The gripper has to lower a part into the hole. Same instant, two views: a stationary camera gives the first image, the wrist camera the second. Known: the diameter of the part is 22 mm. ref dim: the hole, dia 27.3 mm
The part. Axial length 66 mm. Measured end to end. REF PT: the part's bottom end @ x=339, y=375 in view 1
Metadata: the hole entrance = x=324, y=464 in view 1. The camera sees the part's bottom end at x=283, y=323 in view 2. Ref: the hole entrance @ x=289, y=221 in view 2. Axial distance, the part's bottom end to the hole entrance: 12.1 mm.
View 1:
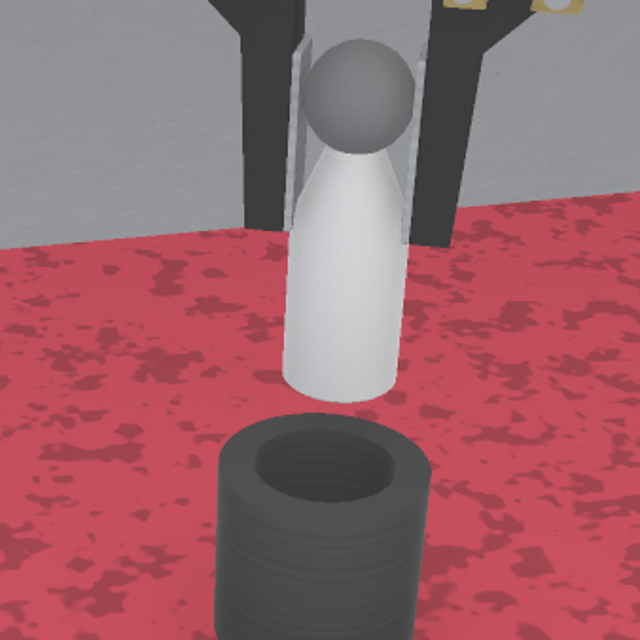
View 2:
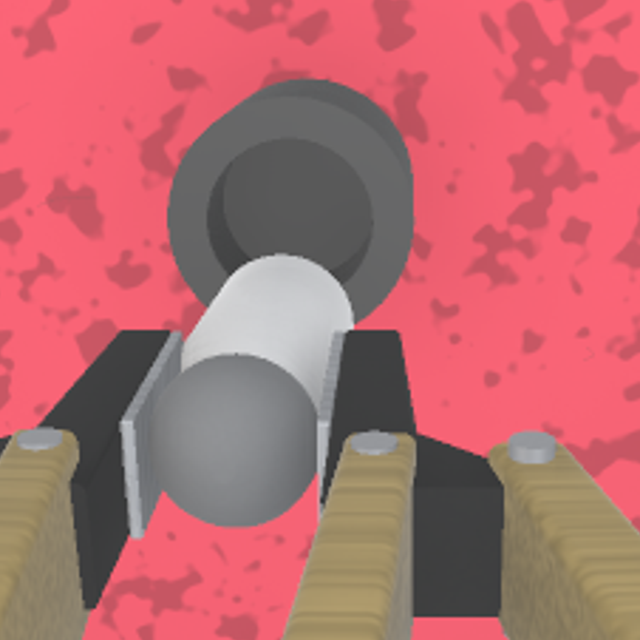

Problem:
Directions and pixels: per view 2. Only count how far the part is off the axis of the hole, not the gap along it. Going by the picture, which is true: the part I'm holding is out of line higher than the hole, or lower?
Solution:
lower
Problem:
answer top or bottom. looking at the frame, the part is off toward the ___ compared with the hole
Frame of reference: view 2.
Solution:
bottom
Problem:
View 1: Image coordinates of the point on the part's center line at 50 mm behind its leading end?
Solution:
x=357, y=129
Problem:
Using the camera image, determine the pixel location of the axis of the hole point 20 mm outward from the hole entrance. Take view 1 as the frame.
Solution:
x=331, y=371
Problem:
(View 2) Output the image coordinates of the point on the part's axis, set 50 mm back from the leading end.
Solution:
x=241, y=424
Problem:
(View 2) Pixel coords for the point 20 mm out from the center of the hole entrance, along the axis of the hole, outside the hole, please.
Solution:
x=276, y=247
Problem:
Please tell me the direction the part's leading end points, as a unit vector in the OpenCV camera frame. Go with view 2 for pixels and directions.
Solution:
[0.00, -0.22, 0.98]
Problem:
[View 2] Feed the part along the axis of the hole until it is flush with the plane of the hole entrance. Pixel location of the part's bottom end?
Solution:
x=290, y=304
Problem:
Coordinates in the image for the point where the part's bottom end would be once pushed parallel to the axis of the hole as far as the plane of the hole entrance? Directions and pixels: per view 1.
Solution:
x=335, y=429
